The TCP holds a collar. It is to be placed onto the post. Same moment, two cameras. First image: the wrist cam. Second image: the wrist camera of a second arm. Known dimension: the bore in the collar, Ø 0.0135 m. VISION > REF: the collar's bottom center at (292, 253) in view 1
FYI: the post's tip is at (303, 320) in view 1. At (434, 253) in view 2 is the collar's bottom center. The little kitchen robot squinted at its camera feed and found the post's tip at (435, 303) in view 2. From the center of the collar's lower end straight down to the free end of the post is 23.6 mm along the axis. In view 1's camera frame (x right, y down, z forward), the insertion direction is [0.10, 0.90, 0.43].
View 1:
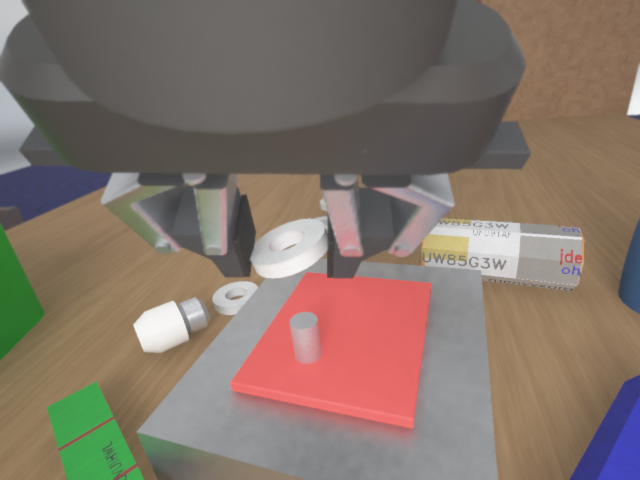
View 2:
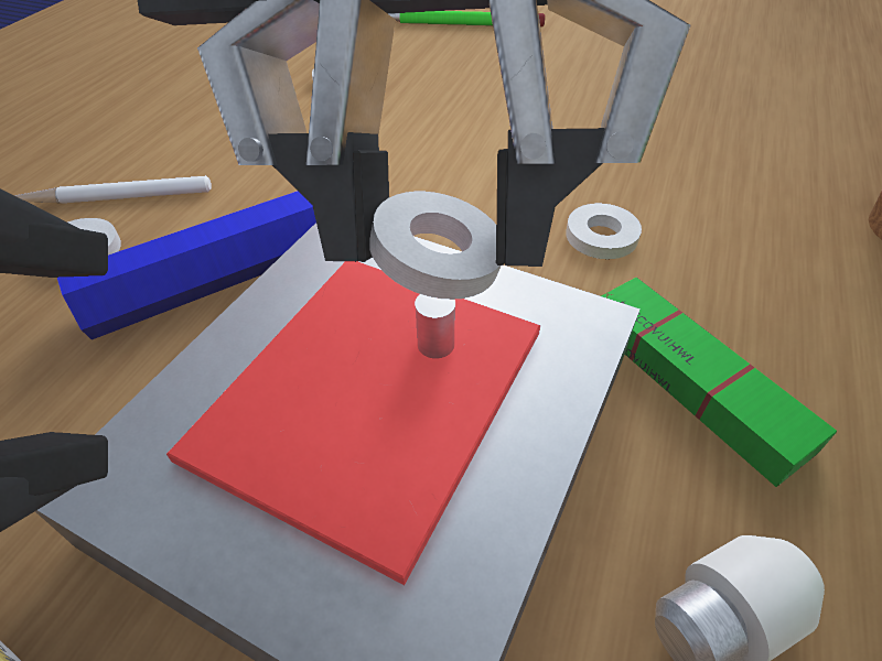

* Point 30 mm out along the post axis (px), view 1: (293, 247)
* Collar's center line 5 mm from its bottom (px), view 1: (287, 242)
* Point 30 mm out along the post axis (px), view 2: (433, 205)
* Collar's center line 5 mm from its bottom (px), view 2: (440, 235)
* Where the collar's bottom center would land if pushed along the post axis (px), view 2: (436, 327)
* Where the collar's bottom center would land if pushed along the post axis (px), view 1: (300, 307)
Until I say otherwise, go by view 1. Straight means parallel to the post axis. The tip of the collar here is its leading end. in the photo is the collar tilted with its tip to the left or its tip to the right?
right
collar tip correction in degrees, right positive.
-15
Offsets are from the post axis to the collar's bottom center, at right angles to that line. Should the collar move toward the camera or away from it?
toward
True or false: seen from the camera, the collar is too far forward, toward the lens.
False
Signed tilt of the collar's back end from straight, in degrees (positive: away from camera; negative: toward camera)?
-2°
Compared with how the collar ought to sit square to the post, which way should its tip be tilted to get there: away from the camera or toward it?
Toward it
